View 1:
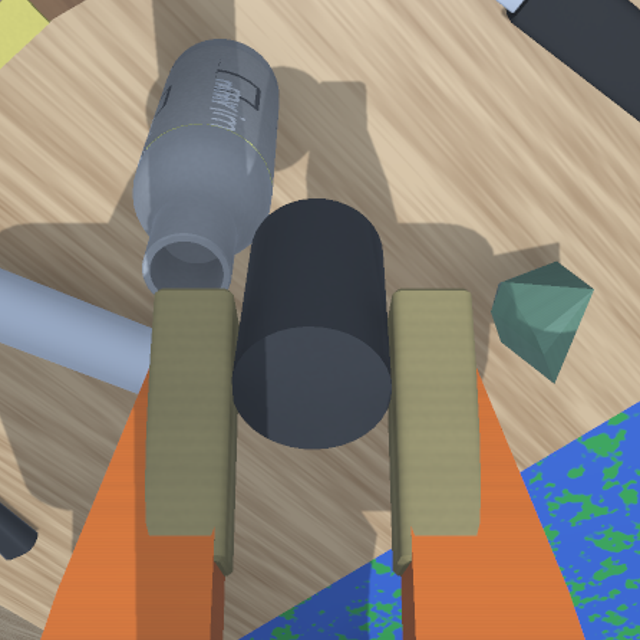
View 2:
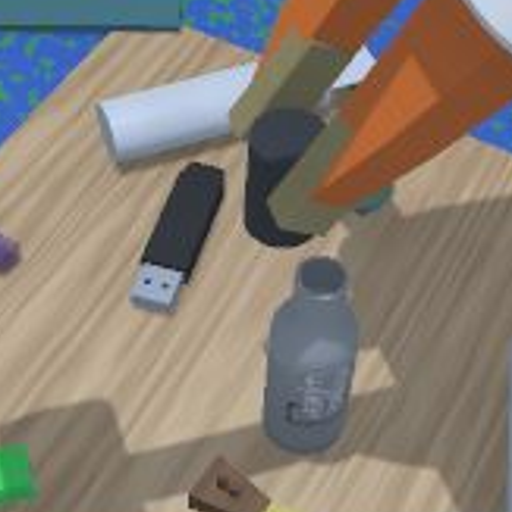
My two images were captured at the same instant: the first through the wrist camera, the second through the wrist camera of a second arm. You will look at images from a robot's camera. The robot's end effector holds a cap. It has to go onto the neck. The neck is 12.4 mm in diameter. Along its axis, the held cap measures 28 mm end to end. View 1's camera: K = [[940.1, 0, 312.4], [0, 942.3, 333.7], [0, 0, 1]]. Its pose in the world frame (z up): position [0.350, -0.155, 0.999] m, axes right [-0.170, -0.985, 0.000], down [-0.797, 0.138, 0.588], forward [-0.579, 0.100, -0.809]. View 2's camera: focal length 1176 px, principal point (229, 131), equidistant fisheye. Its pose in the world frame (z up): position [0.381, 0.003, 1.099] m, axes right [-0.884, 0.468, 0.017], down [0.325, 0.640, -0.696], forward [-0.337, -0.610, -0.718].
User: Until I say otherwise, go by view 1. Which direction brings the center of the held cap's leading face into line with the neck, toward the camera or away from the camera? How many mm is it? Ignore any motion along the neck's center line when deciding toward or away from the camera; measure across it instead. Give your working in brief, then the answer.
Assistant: View 1: leading end at (316, 255), neck at (186, 273)
View 2: leading end at (281, 218), neck at (322, 276)
Let g be the gap along the axis, d the offset away from view 1's camera, and s the offset to the right in view 1
s ≈ 17.4 mm
In view 1 it looks -5.9 mm out along the axis: 0.55 g + 0.83 d - 0.1 s = -5.9
In view 2 it looks -11.1 mm across the axis (right is positive): 0.94 d - 0.34 s = -11.1
Solving: g = 0.8 mm, d = -5.5 mm
Final answer: Away, 5.5 mm

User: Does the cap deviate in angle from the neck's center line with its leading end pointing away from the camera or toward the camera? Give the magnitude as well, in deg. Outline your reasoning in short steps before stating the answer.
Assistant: Leading end at (316, 255)
20 mm back along its center line: (313, 346)
If it were straight, that would be at (317, 344)
The difference has a component of 3.1 px away from the camera
At about 6.82 px/mm, that's 3.1 / 6.82 = 0.5 mm
Its tail end leans asin(0.5 / 20) = 1° that way, so its leading end points toward the camera
Final answer: Toward, 1°

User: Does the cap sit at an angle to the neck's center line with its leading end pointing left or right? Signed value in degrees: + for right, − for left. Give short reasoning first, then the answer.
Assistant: Leading end at (316, 255)
20 mm back along its center line: (313, 346)
If it were straight, that would be at (317, 344)
The difference has a component of 3.8 px left
At about 8.43 px/mm, that's 3.8 / 8.43 = 0.5 mm
Its tail end leans asin(0.5 / 20) = 1° that way, so its leading end points right
Final answer: 1

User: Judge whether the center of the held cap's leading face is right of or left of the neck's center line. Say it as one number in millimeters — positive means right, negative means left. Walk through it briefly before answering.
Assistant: Leading end at (316, 255), neck at (186, 273)
Gap along the axis ≈ 1.0 mm
Pushed straight on, it lands at (316, 252)
Its miss has a component of 127.1 px right
Scale that way ≈ 7.3 px/mm
Offset = 127.1 / 7.3 = 17.4 mm
Final answer: 17.4
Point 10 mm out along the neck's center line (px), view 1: (178, 314)
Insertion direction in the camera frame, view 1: [0.00, -0.59, 0.81]
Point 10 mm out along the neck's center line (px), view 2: (325, 249)
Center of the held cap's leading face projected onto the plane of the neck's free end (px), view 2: (281, 221)
